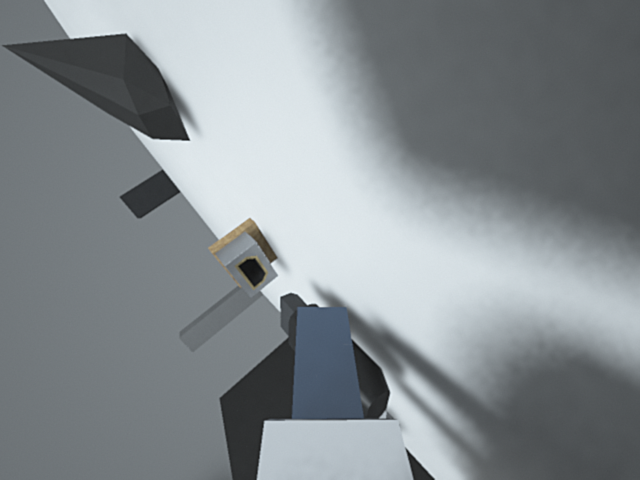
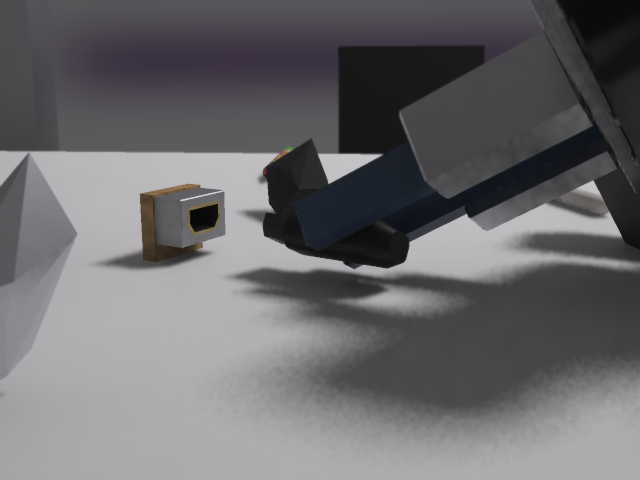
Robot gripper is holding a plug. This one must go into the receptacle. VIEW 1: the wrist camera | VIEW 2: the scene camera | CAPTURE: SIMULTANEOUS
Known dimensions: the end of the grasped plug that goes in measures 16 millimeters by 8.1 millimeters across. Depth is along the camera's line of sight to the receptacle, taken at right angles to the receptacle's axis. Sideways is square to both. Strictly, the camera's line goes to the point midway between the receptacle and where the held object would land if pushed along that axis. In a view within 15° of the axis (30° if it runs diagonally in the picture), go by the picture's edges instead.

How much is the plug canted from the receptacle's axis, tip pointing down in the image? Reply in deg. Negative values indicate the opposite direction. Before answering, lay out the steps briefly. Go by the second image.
Tip at [275, 229]
50 mm back along its center line: [395, 246]
If it were straight, that would be at [399, 245]
The difference has a component of 2.1 px down in the image
At about 3.05 px/mm, that's 2.1 / 3.05 = 0.7 mm
Its back end leans asin(0.7 / 50) = 1° that way, so its tip points up in the image
=> -1
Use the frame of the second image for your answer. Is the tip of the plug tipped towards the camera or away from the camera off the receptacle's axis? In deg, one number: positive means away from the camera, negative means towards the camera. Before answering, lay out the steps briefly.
Tip at [275, 229]
50 mm back along its center line: [395, 246]
If it were straight, that would be at [399, 245]
The difference has a component of 3.5 px towards the camera
At about 1.35 px/mm, that's 3.5 / 1.35 = 2.6 mm
Its back end leans asin(2.6 / 50) = 3° that way, so its tip points away from the camera
=> 3
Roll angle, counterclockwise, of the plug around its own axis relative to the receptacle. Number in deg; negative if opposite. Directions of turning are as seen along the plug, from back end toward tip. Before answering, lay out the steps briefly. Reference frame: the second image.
Across its tip, its midline runs from [272, 240] to [278, 218]
Matched to the receptacle, that would run from [275, 240] to [275, 218]
So it's rolled about 26° clockwise
=> -26
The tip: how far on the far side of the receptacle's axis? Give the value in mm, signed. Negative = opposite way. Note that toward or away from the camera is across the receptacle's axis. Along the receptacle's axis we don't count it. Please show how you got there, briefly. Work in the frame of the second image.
The second image: tip at [275, 229], receptacle at [204, 218]
The first image: tip at [288, 308], receptacle at [253, 271]
Let g be the gap along the axis, d the offset away from the second image's camera, and s the offset downward in the second image
s ≈ 0.8 mm
In the second image it looks 25.5 mm out along the axis: 0.78 g + 0.63 d = 25.5
In the first image it looks 20.7 mm out along the axis: 0.63 g - 0.74 d + 0.24 s = 20.7
Solving: g = 32.6 mm, d = 0.1 mm
=> 0.1
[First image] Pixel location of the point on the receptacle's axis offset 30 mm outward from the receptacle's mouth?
[283, 305]
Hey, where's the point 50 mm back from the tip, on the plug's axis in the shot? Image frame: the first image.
[374, 404]
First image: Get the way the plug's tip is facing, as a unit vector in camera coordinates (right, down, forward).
[-0.58, -0.42, 0.70]
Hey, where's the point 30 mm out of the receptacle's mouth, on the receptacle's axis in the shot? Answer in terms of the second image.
[269, 226]
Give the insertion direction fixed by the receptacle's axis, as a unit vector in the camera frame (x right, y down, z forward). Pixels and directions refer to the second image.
[-0.85, -0.11, 0.52]
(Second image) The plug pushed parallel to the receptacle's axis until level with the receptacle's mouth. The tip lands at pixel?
[204, 220]
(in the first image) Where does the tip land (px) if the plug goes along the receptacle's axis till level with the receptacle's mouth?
[254, 270]
